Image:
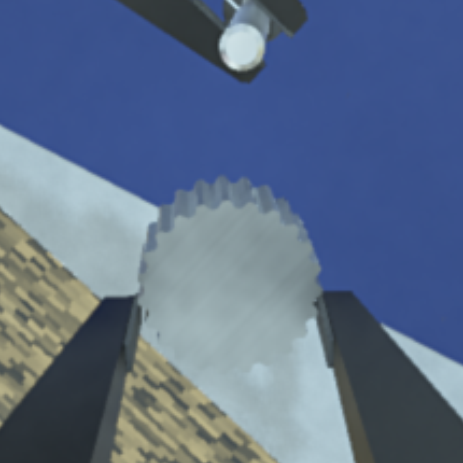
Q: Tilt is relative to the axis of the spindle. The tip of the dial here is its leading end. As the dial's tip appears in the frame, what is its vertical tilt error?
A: Tip tilted down
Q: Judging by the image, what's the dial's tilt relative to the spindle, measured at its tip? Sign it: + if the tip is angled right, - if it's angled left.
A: -6°
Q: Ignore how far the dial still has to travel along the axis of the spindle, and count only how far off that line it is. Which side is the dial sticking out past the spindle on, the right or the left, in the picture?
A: left
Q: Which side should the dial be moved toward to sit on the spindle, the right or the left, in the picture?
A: right
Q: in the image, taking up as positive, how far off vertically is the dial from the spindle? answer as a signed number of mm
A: -34 mm
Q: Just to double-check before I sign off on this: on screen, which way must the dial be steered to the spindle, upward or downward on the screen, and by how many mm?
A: Upward, 34 mm
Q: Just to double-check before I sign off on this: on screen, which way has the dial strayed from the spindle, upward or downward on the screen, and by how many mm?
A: Downward, 34 mm
